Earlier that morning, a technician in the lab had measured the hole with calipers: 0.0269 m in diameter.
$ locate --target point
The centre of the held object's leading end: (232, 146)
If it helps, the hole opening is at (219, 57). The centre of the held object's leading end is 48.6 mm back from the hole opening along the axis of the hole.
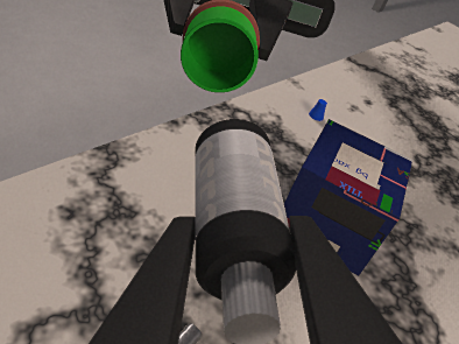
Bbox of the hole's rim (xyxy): [184, 22, 254, 89]
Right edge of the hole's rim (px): (254, 59)
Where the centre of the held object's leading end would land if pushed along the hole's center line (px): (233, 85)
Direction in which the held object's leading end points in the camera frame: [-0.05, -0.56, 0.83]
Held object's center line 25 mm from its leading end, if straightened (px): (231, 195)
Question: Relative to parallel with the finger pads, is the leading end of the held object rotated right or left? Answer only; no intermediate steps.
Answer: Left
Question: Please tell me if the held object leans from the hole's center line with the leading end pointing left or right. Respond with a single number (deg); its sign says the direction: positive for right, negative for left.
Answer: -5
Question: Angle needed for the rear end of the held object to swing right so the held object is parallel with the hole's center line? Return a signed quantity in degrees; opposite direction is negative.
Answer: -5
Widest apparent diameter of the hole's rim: 70 px
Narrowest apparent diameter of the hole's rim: 67 px
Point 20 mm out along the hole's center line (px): (217, 75)
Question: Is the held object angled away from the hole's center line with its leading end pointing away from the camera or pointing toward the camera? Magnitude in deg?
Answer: 8 degrees toward
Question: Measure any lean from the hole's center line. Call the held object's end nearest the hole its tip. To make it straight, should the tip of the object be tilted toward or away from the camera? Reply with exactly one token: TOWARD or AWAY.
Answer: AWAY
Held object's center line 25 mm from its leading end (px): (238, 205)
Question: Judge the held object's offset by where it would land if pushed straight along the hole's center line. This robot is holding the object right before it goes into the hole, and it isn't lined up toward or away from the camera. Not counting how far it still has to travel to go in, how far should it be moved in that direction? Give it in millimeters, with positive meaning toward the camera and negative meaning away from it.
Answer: +11.1 mm
